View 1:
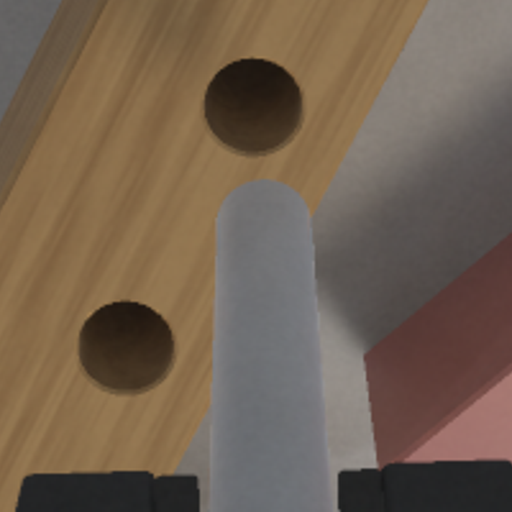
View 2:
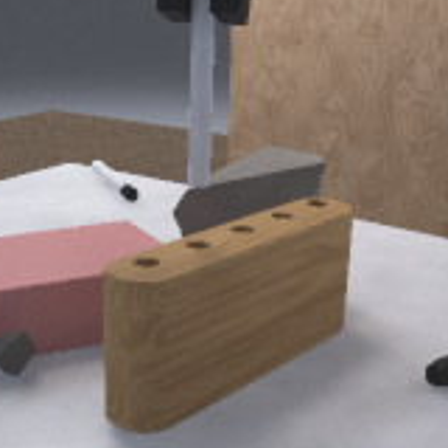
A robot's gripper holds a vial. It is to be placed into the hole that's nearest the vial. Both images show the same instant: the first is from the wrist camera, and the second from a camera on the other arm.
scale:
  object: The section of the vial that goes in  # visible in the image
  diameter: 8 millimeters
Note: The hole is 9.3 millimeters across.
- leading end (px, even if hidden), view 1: [263, 219]
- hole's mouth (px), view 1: [253, 106]
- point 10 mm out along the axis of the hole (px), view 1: [253, 141]
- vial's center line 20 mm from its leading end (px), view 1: [266, 319]
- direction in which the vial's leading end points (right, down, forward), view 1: [-0.02, -0.24, 0.97]
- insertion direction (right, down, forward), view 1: [-0.02, -0.22, 0.98]
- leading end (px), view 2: [198, 185]
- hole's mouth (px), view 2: [197, 244]
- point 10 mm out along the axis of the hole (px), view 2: [198, 218]
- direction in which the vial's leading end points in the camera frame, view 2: [-0.02, 0.95, 0.32]
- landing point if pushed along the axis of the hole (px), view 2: [197, 242]
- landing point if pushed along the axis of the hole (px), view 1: [261, 135]
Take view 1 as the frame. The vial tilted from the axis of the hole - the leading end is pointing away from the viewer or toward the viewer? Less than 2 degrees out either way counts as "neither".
neither
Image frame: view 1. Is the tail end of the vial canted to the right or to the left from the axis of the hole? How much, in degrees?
0 degrees
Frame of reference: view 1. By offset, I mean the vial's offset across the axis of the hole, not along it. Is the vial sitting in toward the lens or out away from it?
out
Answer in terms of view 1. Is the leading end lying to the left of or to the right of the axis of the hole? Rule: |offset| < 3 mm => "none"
none
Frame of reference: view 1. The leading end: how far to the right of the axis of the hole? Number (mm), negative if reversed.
0.7
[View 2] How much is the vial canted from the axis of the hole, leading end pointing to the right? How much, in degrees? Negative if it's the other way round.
0
